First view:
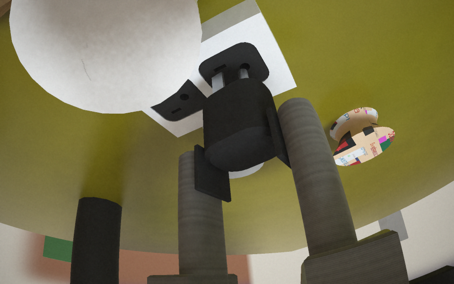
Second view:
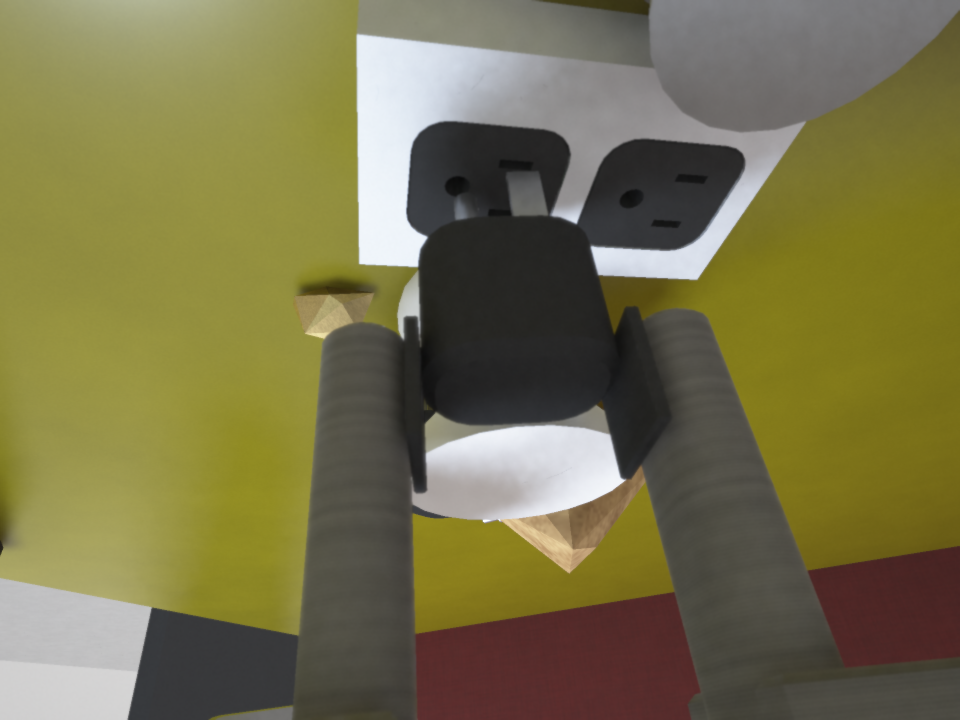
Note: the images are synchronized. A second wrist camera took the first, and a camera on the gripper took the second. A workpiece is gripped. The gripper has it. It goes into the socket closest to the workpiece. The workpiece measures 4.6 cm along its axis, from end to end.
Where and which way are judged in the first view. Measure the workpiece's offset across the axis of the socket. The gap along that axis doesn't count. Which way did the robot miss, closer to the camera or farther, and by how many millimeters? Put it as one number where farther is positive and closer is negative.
+0.6 mm
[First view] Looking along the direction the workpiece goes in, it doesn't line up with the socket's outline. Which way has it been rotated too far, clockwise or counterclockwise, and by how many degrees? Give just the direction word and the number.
counterclockwise 7
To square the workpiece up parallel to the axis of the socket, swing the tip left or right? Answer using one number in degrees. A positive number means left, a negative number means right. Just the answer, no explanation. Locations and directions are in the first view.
0
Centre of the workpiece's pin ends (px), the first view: [233, 77]
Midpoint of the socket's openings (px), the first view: [234, 71]
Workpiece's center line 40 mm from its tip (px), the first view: [243, 142]
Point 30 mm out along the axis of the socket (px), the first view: [242, 115]
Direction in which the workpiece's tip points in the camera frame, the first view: [-0.09, -0.82, 0.56]
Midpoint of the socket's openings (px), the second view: [485, 188]
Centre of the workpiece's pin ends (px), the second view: [494, 199]
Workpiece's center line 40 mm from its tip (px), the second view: [517, 360]
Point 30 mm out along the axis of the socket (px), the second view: [501, 299]
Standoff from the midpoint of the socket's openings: 3.4 mm
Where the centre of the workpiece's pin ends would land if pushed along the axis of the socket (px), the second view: [492, 188]
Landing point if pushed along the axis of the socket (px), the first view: [232, 73]
